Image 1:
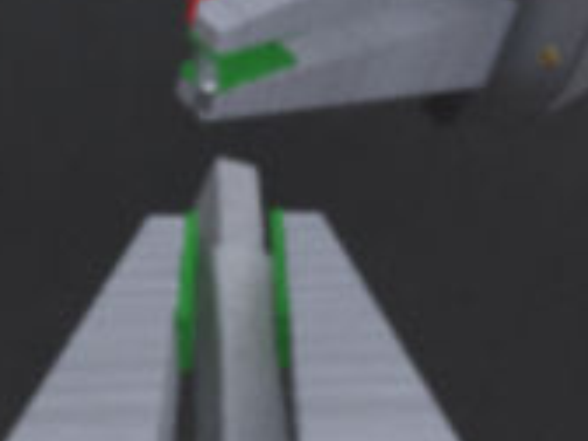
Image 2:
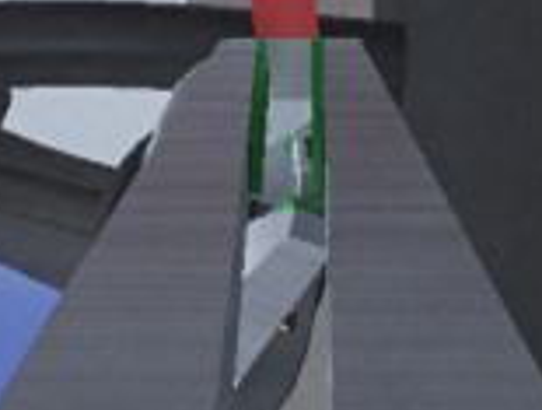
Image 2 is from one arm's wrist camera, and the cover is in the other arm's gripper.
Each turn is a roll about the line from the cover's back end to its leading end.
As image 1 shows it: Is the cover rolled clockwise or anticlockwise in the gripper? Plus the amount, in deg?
Clockwise, 23 deg
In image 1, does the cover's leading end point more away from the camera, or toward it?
Away
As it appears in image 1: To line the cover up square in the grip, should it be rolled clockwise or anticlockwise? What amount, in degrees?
Anticlockwise, 23 deg
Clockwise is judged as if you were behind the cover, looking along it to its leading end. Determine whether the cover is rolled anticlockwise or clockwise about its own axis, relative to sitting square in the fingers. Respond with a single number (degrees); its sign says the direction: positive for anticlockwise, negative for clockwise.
-23
